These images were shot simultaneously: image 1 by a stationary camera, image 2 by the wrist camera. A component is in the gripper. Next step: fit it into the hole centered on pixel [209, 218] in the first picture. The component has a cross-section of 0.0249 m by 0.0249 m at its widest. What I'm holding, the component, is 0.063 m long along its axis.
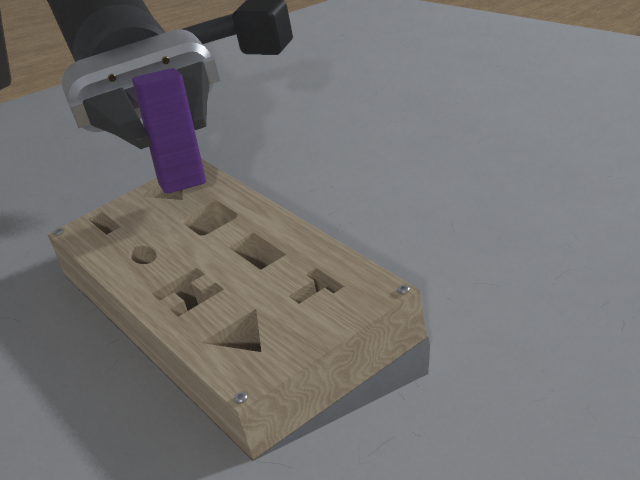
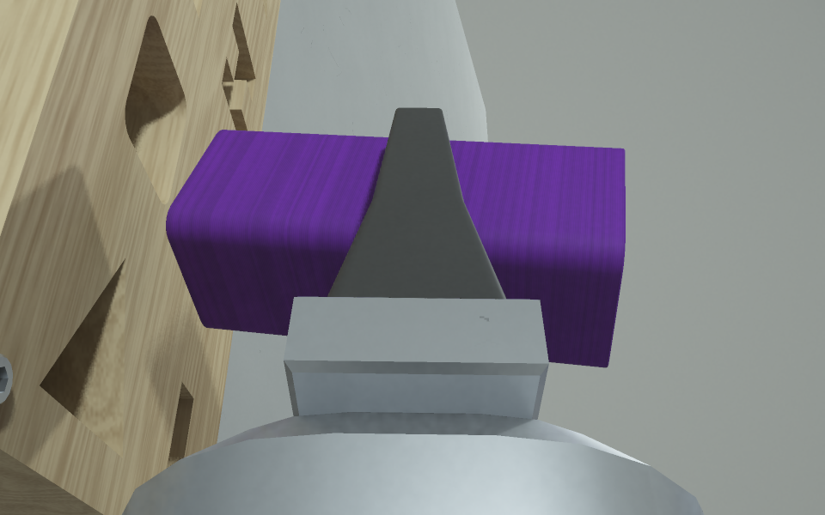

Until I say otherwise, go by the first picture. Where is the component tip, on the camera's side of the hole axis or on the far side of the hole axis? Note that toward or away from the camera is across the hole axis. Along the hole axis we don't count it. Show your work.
The first picture: tip at (182, 182), hole at (209, 218)
The second picture: tip at (214, 228), hole at (159, 112)
Let g be the gap along the axis, d the offset away from the first picture's camera, and s the offset to the right in the first picture
s ≈ -8.8 mm
In the first picture it looks 24.1 mm out along the axis: 0.85 g + 0.53 d + 0.01 s = 24.1
In the second picture it looks 7.7 mm out along the axis: 0.95 g - 0.28 d - 0.14 s = 7.7
Solving: g = 13.8 mm, d = 23.6 mm
=> far side

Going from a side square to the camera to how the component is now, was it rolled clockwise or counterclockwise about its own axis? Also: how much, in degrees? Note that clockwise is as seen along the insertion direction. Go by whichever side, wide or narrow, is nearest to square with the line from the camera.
8° counterclockwise

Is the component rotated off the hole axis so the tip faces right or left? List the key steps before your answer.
Tip at (182, 182)
50 mm back along its center line: (162, 99)
If it were straight, that would be at (158, 106)
The difference has a component of 5.5 px right
At about 1.83 px/mm, that's 5.5 / 1.83 = 3.0 mm
Its back end leans asin(3.0 / 50) = 3° that way, so its tip points left
=> left

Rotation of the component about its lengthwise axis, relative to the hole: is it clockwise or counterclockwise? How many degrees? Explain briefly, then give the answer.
Across its tip, its midline runs from (161, 188) to (202, 176)
Matched to the hole, that would run from (163, 189) to (200, 175)
So it's rolled about 16° clockwise
=> 16° clockwise

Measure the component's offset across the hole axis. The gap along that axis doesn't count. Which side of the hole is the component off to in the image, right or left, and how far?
Left, 8.8 mm

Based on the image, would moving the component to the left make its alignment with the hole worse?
Yes

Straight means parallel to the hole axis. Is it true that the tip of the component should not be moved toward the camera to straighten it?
Yes

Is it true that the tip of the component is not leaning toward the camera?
No
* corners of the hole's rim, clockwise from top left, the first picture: (178, 220), (216, 199), (240, 215), (201, 237)
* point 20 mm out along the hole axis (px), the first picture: (200, 188)
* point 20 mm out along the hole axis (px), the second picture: (270, 113)
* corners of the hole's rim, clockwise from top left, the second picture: (151, 5), (188, 106), (166, 213), (121, 121)
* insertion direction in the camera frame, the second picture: [-1.00, -0.01, 0.01]
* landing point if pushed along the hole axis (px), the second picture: (130, 227)
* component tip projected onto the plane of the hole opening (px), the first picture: (188, 202)

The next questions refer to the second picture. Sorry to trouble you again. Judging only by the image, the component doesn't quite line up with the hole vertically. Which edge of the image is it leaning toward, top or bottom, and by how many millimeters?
Bottom, 19.6 mm

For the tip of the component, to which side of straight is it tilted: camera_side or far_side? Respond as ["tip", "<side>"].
["tip", "far_side"]

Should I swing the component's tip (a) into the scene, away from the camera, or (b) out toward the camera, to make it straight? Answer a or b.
b
